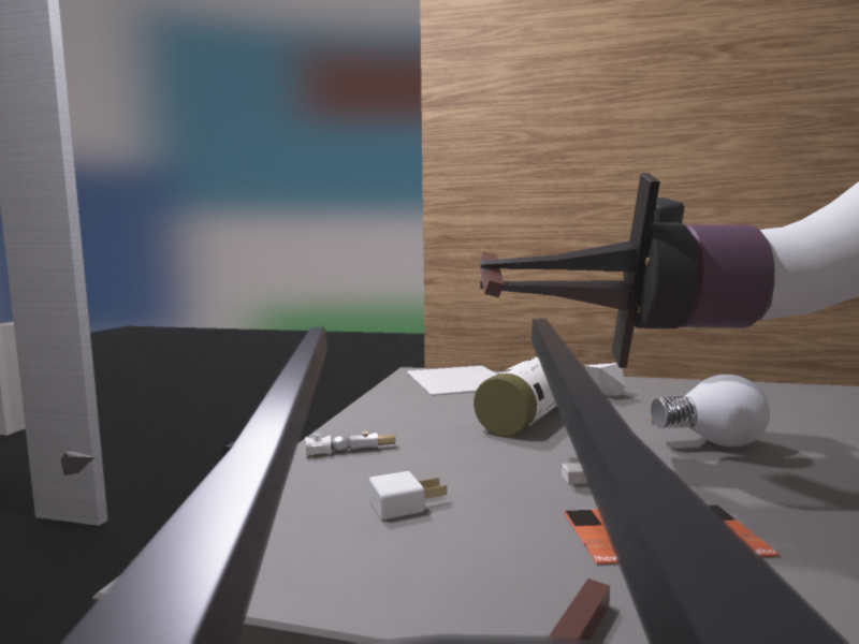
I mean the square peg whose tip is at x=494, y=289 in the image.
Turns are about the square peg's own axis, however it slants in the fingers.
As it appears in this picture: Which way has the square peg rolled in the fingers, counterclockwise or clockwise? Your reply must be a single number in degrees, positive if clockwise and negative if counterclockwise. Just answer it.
17
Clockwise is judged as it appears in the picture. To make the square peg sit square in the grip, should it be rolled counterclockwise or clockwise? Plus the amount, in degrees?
Counterclockwise, 17°
